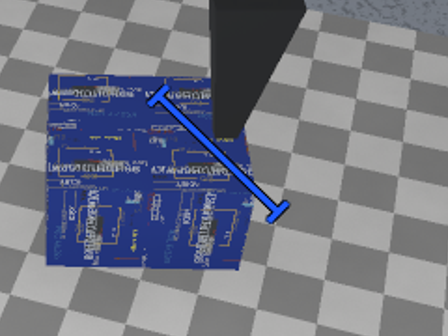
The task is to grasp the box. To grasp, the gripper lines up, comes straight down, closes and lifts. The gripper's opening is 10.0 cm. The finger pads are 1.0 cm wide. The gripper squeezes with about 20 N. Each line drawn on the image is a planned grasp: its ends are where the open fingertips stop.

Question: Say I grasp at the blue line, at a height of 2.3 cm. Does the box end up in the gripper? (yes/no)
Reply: no
